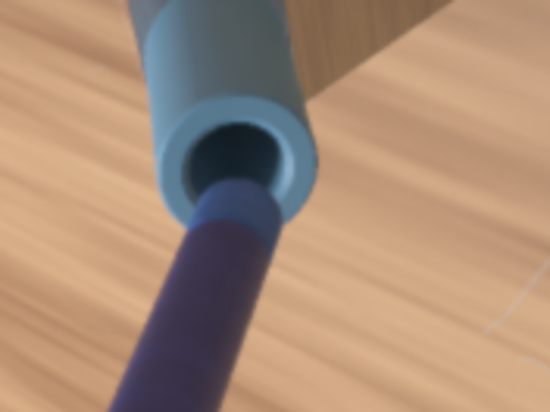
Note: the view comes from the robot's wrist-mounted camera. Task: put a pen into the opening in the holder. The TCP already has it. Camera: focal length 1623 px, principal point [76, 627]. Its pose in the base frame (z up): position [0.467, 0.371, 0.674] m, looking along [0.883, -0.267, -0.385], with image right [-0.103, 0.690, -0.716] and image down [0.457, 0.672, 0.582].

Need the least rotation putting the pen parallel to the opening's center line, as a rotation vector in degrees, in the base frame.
[-14, -5, -2]

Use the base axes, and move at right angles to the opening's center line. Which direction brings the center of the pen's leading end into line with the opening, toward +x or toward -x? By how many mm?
-x, 1.3 mm

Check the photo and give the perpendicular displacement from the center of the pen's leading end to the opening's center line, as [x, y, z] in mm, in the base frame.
[-1.3, -0.4, -0.3]

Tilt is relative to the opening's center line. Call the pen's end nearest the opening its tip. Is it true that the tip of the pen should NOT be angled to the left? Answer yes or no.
no

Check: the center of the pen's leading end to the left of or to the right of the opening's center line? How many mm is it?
left, 0.4 mm

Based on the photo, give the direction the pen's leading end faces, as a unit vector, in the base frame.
[0.32, -0.45, -0.83]

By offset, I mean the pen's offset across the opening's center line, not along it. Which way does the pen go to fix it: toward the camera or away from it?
Toward the camera, 1.3 mm.

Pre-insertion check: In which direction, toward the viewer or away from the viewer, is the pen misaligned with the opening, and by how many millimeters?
Away from the viewer, 1.3 mm

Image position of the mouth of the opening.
[237, 171]

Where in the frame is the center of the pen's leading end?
[240, 215]

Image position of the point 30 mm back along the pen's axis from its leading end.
[173, 387]

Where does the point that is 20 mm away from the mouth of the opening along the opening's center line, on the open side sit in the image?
[256, 274]

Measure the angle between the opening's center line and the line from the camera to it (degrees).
26 degrees

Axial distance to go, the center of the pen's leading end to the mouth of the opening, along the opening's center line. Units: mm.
6.4 mm

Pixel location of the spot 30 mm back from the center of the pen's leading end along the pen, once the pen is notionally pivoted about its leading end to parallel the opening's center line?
[272, 391]

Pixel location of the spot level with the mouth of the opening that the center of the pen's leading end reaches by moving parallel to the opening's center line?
[235, 184]
